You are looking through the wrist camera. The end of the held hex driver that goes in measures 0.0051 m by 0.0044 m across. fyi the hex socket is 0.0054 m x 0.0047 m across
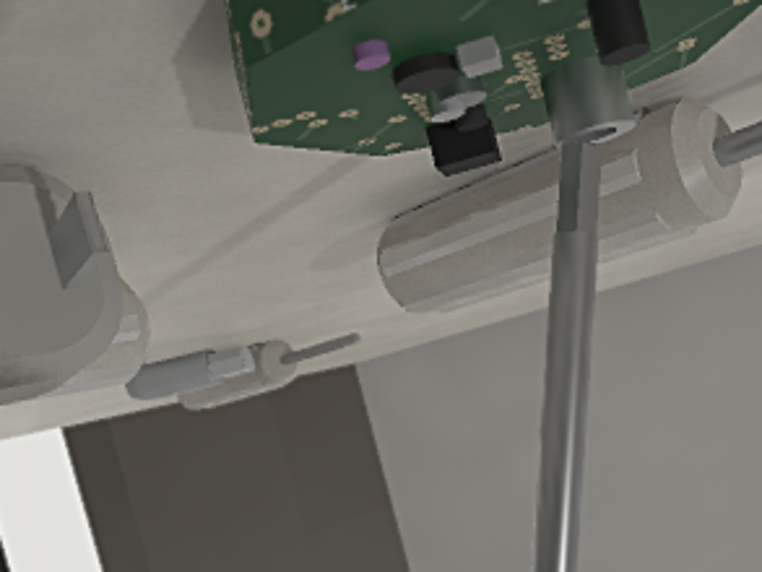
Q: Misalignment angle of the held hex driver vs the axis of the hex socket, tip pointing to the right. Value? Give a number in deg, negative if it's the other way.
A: 17.4
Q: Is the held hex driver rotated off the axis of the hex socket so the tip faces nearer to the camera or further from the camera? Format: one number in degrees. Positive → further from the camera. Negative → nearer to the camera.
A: 7.9
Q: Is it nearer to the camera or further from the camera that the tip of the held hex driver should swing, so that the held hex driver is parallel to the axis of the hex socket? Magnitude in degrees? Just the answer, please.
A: 7.9 deg nearer
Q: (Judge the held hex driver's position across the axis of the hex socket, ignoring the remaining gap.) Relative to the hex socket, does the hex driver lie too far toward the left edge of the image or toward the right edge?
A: It lies too far toward the left edge.
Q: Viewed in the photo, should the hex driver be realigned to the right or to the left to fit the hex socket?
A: Right
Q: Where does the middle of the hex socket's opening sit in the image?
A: (595, 135)
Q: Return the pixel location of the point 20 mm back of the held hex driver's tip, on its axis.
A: (570, 326)
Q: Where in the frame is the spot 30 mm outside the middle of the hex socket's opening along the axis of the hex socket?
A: (660, 397)
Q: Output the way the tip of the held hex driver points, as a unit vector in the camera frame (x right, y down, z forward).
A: [0.07, -1.00, 0.03]
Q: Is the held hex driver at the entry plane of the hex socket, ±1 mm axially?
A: Yes
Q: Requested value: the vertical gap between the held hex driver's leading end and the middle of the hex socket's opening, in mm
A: 1
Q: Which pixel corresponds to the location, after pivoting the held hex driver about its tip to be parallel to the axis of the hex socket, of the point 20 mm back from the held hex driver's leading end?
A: (625, 322)
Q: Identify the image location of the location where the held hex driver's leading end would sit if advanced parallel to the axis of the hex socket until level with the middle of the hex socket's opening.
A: (580, 139)
